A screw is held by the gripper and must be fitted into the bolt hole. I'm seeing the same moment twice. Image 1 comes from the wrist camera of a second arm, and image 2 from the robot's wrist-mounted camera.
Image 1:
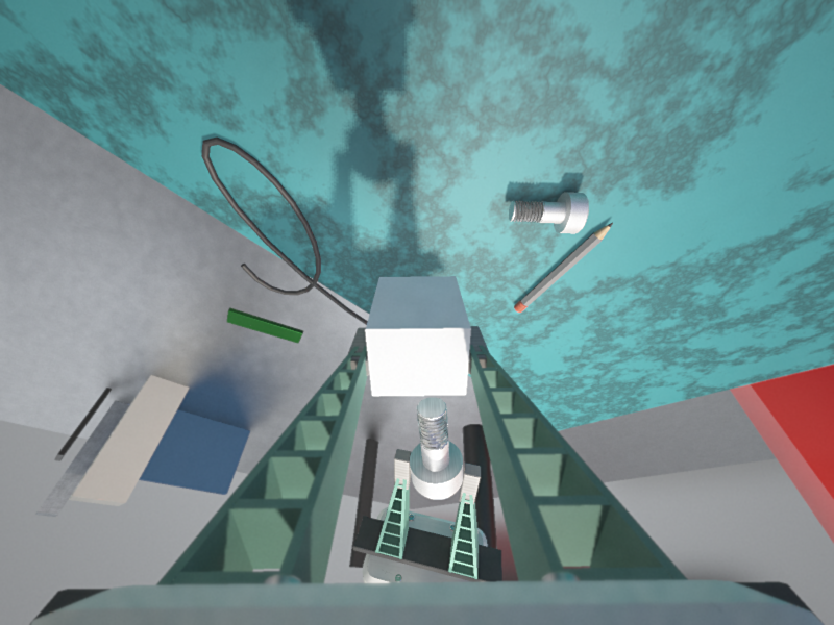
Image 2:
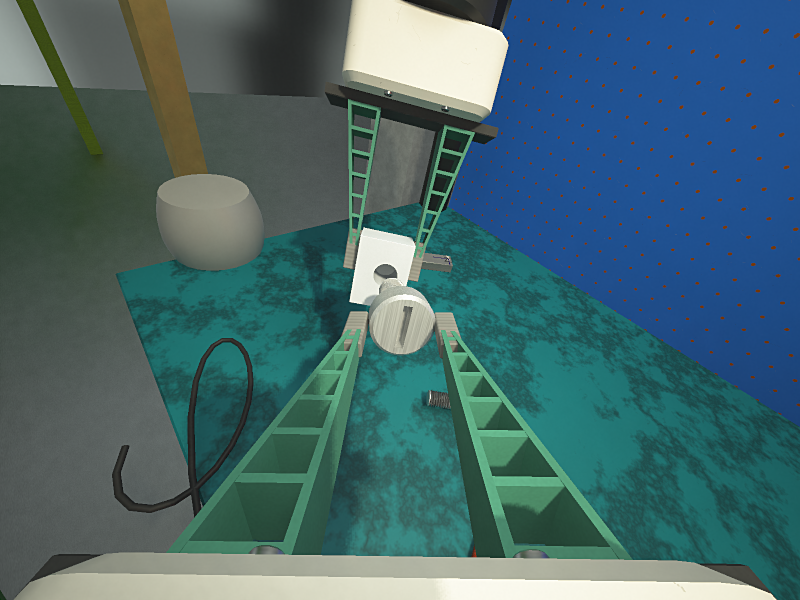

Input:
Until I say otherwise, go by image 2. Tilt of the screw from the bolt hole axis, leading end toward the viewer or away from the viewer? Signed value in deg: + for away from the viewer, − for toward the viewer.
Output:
2
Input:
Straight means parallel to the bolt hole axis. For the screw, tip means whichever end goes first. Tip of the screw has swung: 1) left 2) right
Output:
1
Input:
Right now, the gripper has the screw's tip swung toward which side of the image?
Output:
Left
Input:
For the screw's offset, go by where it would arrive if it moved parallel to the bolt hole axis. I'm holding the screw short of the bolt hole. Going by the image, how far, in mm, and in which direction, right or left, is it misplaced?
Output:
4 mm, right
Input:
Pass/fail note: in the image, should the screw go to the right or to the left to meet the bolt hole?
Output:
To the left
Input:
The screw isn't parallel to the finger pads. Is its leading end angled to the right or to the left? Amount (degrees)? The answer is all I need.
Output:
Left, 8°
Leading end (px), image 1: (431, 406)
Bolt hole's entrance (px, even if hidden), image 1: (424, 359)
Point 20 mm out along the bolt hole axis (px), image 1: (424, 390)
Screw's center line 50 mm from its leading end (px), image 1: (437, 472)
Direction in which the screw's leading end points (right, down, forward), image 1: [-0.08, -0.90, -0.44]
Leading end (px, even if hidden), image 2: (391, 289)
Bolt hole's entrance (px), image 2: (385, 275)
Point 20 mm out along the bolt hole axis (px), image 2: (385, 285)
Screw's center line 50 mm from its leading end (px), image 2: (402, 324)
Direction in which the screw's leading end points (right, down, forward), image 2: [-0.12, -0.35, 0.93]
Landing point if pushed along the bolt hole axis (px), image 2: (390, 274)
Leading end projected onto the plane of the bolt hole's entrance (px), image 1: (432, 360)
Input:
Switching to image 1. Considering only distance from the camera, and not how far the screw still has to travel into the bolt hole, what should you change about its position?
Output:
Move it farther from the camera
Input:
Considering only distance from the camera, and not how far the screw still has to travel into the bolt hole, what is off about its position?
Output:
It is too close to the camera
